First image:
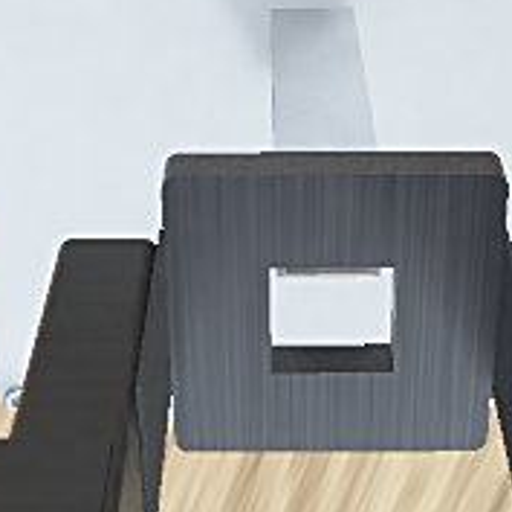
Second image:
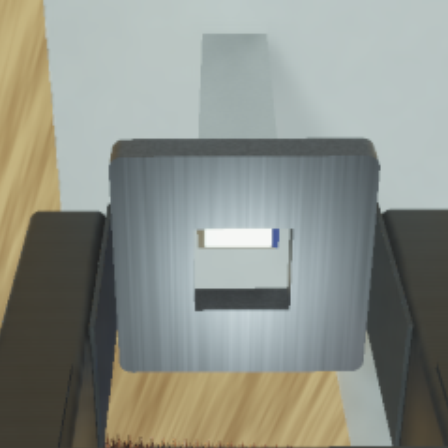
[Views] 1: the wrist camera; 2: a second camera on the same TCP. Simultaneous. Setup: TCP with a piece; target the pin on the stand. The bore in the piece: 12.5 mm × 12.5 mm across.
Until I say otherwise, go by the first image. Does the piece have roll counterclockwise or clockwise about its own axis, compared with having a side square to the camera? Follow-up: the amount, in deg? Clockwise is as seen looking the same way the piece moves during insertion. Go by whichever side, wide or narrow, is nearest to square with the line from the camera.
Clockwise, 4°
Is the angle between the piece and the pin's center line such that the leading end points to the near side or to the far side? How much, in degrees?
Near side, 1°
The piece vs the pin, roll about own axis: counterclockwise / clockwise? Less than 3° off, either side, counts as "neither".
neither
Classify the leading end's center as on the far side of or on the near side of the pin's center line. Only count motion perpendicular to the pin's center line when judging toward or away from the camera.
Far side
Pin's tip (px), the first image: (329, 236)
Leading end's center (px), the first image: (331, 293)
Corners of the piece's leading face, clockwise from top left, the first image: (163, 151), (502, 149), (480, 421), (178, 422)
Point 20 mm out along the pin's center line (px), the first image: (338, 339)
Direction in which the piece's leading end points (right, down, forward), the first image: [0.00, -0.50, 0.87]
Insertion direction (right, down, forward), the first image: [-0.02, -0.49, 0.87]
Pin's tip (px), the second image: (238, 218)
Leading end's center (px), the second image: (241, 249)
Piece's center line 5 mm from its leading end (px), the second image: (242, 270)
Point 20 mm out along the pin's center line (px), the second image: (240, 301)
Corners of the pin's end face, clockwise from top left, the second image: (204, 189), (273, 189), (271, 246), (205, 246)
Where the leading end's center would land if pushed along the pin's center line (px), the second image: (240, 210)
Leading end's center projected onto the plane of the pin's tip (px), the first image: (327, 246)
